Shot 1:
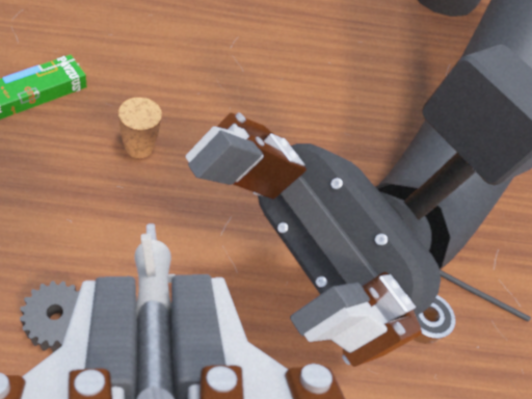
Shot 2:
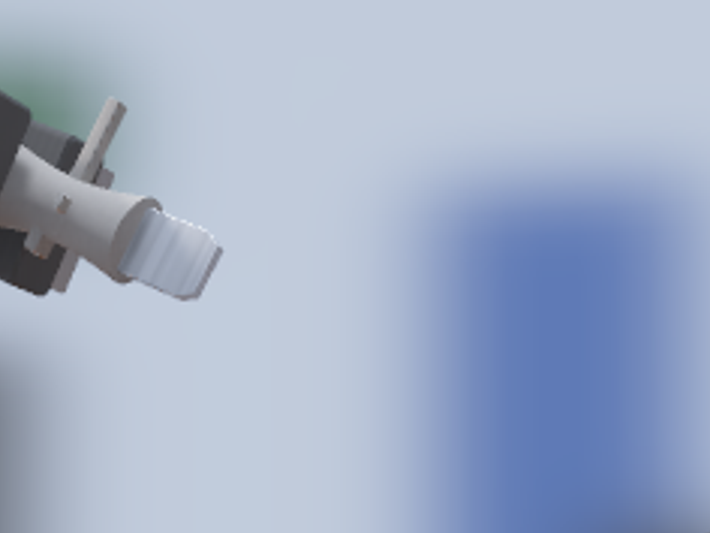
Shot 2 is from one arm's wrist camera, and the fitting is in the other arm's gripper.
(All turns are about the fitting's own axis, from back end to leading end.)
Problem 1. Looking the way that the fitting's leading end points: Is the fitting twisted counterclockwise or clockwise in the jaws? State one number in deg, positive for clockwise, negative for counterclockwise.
-6
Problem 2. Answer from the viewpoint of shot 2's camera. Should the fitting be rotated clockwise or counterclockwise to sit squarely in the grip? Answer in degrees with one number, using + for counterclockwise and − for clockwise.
6
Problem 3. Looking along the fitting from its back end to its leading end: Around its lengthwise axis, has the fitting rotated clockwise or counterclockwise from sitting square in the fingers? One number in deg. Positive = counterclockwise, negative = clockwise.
6
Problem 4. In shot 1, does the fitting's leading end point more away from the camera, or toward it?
away
